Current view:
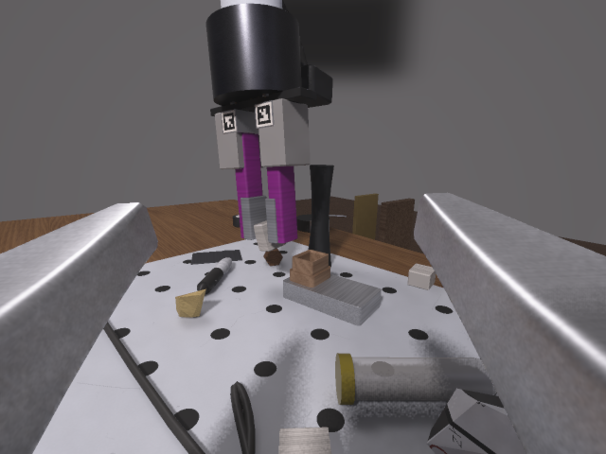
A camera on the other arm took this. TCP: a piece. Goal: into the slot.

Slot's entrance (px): [310, 255]
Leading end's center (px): [273, 247]
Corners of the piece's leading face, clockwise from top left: [261, 250], [276, 244], [285, 244], [269, 251]
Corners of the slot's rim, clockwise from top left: [296, 256], [310, 250], [325, 254], [311, 260]
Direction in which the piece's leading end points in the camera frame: [0.24, 0.95, 0.17]
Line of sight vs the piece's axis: 78°
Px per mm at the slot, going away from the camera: 0.4
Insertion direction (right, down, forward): [-0.02, 0.97, 0.25]
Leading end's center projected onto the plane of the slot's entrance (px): [273, 250]

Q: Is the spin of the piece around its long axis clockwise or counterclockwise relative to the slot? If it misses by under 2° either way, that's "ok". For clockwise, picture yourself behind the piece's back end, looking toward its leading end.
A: Clockwise

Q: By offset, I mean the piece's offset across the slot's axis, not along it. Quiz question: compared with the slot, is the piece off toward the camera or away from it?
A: Away from it

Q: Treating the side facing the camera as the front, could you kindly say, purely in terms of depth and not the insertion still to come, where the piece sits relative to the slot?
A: Behind it

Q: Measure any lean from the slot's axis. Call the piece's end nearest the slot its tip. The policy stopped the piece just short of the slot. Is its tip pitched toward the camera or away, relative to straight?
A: Its tip is pitched toward the camera.

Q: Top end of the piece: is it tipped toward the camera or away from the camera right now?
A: away

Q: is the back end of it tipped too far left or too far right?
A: left

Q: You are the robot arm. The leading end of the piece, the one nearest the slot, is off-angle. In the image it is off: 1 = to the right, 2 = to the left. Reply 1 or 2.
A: 1

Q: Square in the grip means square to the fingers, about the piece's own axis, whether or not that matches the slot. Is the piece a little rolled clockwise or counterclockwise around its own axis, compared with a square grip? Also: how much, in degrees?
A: 13° clockwise
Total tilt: 15°
